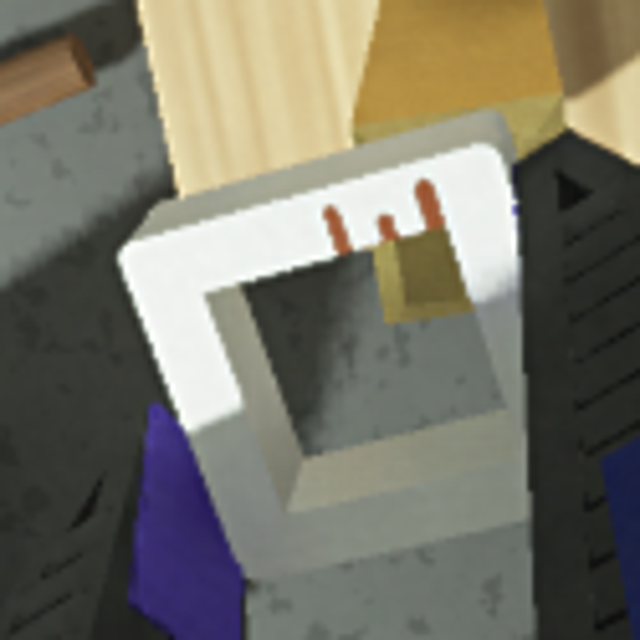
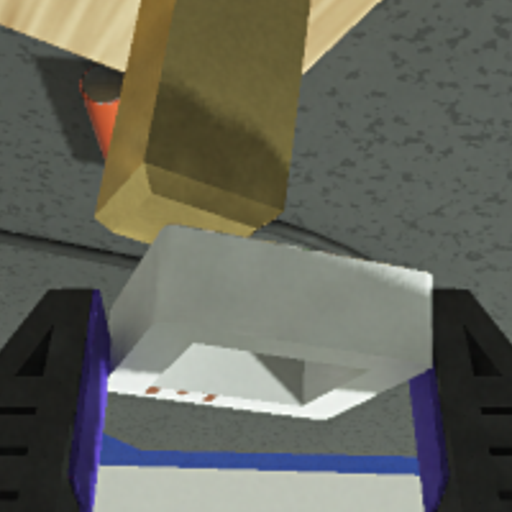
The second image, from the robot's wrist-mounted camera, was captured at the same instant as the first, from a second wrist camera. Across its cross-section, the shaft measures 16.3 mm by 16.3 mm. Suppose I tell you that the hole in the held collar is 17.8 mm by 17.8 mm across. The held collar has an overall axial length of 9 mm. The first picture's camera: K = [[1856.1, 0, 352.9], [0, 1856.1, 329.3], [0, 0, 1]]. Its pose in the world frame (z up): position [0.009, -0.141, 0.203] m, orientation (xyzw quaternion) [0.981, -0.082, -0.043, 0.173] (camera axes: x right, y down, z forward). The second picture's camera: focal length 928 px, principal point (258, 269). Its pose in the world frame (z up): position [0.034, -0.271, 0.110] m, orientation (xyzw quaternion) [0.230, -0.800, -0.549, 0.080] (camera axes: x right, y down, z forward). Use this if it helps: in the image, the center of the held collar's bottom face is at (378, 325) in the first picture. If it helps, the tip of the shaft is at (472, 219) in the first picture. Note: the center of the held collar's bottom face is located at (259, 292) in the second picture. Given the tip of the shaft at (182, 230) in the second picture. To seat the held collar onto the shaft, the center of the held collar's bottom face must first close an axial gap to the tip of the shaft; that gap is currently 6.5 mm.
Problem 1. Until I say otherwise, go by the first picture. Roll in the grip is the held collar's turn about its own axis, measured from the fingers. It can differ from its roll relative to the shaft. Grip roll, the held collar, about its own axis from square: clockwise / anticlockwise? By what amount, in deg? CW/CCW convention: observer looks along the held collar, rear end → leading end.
Clockwise, 19.2°
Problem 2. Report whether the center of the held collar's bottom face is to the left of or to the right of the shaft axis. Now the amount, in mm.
Left, 7 mm
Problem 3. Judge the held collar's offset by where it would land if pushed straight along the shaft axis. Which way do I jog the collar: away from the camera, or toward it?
toward
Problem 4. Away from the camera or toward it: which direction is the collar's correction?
Toward the camera.
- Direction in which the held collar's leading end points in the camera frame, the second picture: [0.05, -0.93, 0.37]
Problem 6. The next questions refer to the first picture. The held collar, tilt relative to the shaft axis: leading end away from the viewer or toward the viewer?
Toward
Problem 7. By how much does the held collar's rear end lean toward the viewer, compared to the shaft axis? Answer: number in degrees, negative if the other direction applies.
-1.6
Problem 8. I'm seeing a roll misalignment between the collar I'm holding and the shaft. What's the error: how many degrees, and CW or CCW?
8.0° CCW
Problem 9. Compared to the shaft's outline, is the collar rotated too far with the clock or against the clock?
against
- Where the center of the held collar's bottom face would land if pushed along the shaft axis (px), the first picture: (381, 296)
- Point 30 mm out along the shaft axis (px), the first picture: (474, 362)
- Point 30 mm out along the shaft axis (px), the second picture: (135, 505)
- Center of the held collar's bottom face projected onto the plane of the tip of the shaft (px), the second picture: (266, 236)
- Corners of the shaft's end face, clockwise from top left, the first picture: (378, 154), (540, 128), (563, 282), (406, 306)
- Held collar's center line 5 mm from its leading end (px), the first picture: (370, 351)
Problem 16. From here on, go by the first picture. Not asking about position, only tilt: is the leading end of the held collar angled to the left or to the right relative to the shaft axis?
Right
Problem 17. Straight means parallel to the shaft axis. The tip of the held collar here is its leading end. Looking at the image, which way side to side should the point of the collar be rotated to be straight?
Left
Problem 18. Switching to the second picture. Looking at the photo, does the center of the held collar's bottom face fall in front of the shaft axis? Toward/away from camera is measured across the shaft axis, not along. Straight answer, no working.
Yes
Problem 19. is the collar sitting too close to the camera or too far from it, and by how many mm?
too close to the camera, 2 mm
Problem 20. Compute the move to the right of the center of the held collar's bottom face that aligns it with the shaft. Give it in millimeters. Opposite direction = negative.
-9
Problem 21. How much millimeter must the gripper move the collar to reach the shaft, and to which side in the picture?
9 mm to the left
